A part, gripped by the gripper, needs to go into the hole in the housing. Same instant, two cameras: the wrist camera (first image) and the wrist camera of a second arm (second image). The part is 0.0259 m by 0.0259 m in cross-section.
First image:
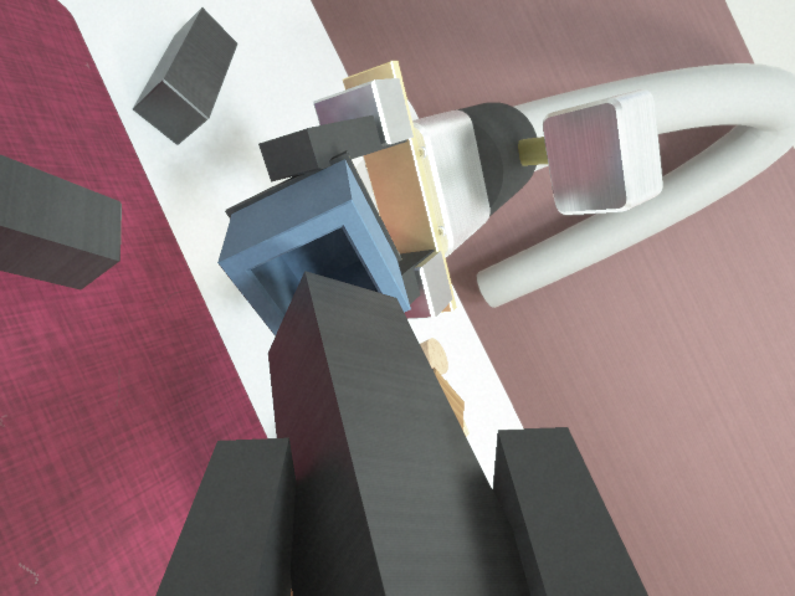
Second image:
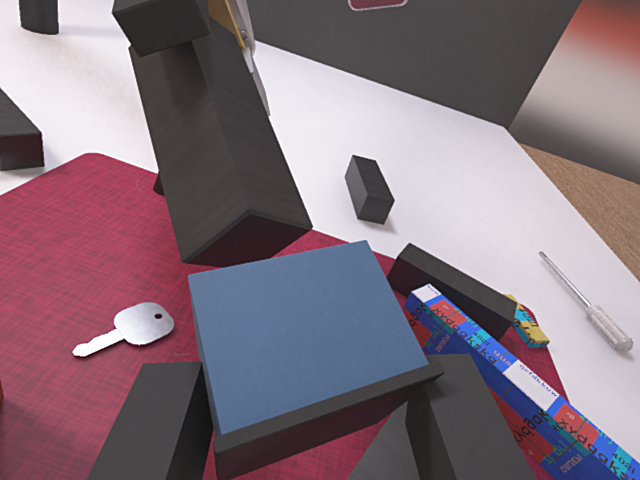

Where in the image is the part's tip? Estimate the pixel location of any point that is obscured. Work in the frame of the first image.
[332, 323]
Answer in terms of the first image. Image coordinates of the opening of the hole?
[320, 288]
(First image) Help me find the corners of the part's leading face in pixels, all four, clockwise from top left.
[306, 272], [392, 297], [354, 366], [271, 349]
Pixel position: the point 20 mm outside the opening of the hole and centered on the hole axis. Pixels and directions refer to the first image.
[321, 331]
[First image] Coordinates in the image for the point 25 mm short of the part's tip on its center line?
[350, 387]
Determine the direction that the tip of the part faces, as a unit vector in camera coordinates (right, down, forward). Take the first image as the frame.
[-0.27, -0.54, 0.80]
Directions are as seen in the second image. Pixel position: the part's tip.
[251, 246]
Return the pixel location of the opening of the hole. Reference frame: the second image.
[274, 298]
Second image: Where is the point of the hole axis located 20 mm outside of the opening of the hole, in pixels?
[254, 236]
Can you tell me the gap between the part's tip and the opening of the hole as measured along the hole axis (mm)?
16 mm
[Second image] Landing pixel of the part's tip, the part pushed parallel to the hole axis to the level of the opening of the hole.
[267, 296]
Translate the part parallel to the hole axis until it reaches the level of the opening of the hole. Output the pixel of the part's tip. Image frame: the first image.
[330, 290]
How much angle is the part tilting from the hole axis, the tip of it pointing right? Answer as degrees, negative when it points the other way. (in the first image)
-7.4
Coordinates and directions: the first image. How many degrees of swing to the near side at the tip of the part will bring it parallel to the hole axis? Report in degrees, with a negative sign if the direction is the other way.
+1.2
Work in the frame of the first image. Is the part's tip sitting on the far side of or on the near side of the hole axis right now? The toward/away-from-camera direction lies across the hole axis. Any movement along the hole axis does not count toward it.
far side
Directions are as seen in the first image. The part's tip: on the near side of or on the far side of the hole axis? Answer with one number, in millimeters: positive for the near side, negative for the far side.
-1
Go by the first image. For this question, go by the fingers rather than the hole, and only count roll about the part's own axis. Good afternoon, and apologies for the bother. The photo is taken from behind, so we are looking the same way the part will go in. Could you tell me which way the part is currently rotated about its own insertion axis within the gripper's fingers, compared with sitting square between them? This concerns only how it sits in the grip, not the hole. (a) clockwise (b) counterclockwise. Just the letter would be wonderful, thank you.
a
